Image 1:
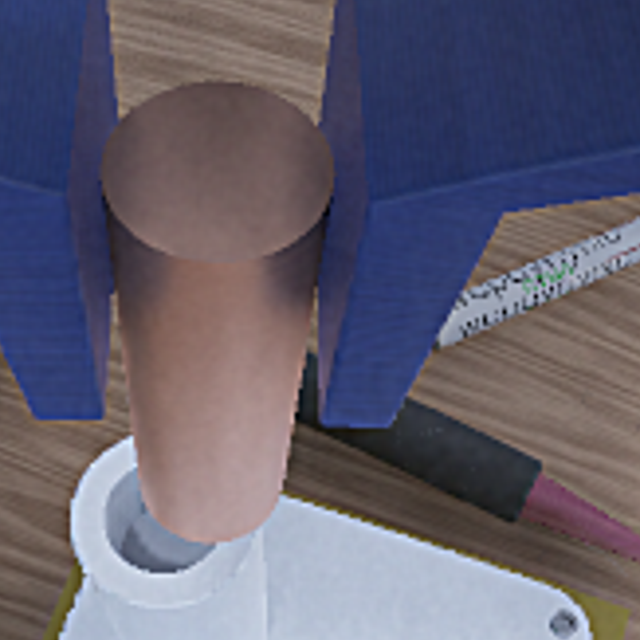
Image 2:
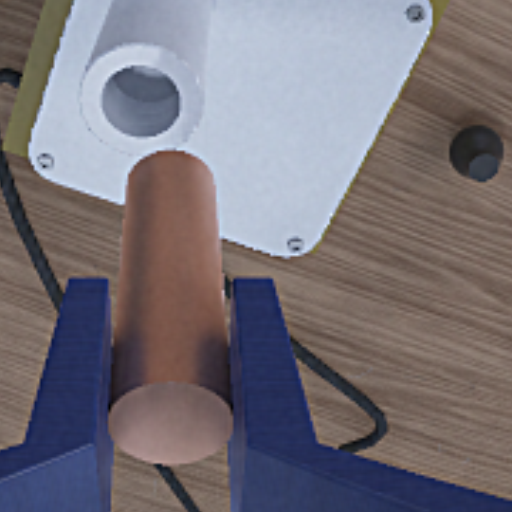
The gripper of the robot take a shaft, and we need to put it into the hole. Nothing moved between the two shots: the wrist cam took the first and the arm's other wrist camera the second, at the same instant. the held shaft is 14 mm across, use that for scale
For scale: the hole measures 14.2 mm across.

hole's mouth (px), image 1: (164, 515)
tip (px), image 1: (210, 475)
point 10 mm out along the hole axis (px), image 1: (155, 482)
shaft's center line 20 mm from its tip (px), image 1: (213, 381)
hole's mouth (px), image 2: (140, 102)
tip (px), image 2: (170, 188)
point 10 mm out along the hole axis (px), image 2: (134, 129)
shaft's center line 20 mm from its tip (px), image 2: (170, 267)
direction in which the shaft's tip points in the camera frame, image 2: [0.00, -0.52, 0.85]
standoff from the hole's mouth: 21 mm
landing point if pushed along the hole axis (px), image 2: (179, 123)
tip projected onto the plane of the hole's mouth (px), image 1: (222, 548)

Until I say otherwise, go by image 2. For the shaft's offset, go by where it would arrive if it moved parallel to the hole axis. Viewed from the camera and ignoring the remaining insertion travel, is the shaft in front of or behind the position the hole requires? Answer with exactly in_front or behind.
behind

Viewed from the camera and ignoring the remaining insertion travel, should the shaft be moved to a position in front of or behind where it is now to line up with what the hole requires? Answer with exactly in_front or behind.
in_front

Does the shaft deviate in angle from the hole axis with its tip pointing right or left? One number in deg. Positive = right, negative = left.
-4

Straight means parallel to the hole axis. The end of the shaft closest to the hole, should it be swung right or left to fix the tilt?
It should be swung right.

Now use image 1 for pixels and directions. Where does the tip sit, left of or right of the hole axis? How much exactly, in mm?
6 mm right

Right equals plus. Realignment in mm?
-6 mm
